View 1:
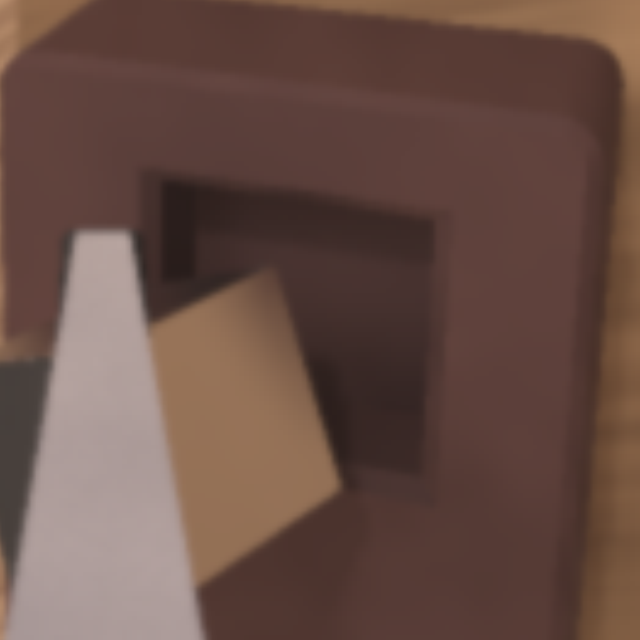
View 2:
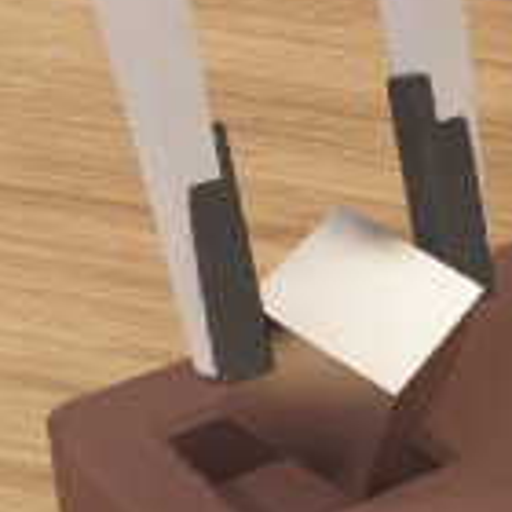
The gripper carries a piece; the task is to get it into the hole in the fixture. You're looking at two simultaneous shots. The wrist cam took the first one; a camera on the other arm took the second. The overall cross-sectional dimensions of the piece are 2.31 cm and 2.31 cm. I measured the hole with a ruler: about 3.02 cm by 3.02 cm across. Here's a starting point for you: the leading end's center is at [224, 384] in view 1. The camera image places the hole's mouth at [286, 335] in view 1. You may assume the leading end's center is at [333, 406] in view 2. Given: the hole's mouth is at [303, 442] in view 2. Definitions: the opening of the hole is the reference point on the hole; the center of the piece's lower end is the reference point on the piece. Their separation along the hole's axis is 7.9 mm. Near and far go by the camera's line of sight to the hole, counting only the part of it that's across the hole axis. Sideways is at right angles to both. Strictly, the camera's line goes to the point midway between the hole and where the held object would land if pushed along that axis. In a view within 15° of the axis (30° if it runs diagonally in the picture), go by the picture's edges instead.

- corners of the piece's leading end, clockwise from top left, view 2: [311, 318], [440, 399], [358, 501], [222, 414]
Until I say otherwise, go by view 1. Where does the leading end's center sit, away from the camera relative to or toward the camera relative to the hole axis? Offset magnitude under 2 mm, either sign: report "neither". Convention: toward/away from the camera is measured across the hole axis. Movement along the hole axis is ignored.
away
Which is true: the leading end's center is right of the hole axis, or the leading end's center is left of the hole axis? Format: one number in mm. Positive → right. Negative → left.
-3
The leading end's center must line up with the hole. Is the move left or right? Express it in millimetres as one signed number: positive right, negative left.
3
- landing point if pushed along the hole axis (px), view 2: [334, 450]
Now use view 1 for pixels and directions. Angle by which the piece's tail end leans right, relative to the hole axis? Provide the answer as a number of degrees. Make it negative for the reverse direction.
-20.4
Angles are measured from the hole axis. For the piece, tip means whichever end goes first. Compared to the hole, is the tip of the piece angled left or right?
Right.
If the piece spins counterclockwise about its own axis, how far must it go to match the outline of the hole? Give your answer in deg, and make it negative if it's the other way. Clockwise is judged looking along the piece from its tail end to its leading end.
-24.3
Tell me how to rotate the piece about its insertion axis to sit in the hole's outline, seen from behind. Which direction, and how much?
Clockwise, 24.3 degrees
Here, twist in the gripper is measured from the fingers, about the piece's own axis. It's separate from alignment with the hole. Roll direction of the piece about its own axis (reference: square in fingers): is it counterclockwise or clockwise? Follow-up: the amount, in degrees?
counterclockwise, 25.5°
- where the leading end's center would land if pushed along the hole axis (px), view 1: [245, 349]
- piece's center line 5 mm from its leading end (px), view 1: [194, 401]
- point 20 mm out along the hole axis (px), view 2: [299, 326]
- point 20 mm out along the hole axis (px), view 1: [232, 428]
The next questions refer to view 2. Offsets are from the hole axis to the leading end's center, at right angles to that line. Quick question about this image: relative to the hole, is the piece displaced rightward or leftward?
It's displaced rightward.
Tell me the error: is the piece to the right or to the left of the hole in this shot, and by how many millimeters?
To the right, 5 millimeters
